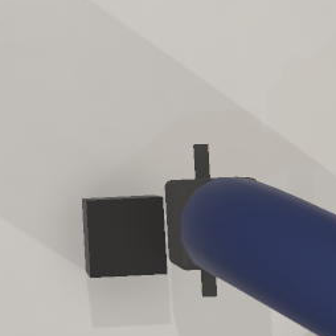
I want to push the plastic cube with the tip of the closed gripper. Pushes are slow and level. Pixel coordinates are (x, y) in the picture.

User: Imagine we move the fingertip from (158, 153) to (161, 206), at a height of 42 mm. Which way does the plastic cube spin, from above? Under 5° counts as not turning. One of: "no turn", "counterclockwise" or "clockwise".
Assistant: clockwise
